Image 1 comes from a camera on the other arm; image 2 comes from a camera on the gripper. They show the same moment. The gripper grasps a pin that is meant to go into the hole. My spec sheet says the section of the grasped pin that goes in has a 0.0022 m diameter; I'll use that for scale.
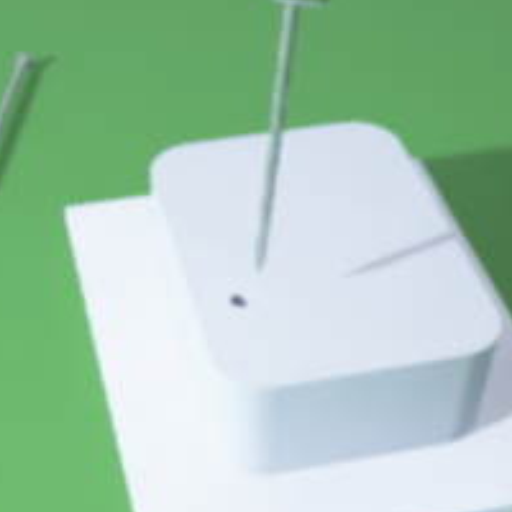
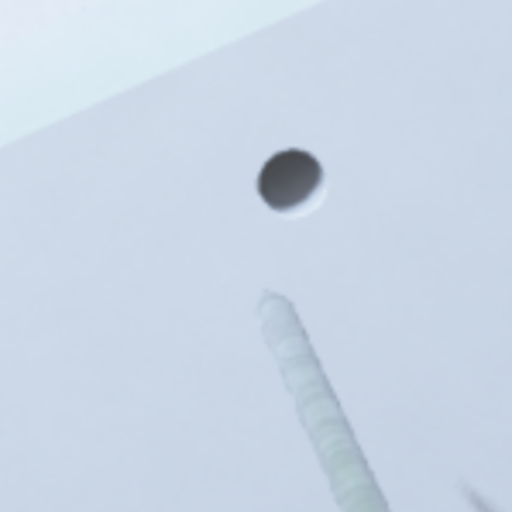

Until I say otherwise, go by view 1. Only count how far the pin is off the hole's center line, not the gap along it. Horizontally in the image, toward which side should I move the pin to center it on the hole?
The left.
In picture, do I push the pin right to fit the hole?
No
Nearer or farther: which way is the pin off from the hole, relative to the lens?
Nearer
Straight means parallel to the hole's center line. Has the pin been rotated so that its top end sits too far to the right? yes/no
yes
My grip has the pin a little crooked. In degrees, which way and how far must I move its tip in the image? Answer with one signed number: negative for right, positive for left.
-4°
